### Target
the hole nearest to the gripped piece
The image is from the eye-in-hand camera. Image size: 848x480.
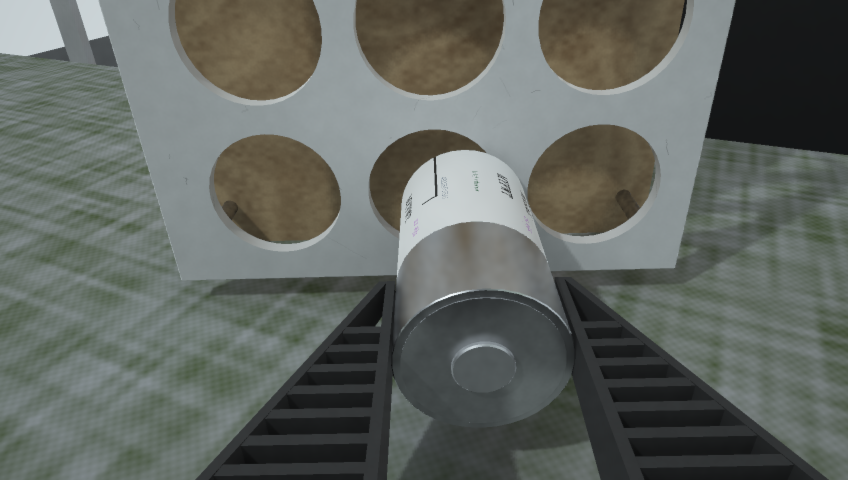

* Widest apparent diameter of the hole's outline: 131 px
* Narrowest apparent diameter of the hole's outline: 117 px
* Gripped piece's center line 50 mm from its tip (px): [478, 325]
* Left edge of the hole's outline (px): [368, 197]
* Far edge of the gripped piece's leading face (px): [466, 258]
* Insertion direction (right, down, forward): [0.00, -0.52, 0.86]
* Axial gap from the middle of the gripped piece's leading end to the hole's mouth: 0.0014 m
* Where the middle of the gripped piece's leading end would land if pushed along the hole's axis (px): [462, 204]
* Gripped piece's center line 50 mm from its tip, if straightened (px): [477, 326]
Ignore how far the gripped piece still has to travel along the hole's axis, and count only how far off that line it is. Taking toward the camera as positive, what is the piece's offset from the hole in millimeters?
-4.5 mm
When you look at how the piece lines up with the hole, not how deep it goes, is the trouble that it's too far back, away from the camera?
Yes
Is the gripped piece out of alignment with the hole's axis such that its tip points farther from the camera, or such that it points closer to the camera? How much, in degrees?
Farther, 0.2 degrees
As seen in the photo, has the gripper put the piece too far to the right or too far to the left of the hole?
It has put it too far to the right.
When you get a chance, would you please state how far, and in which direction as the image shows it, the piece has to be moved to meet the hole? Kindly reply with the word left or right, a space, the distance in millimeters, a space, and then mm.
left 7.5 mm
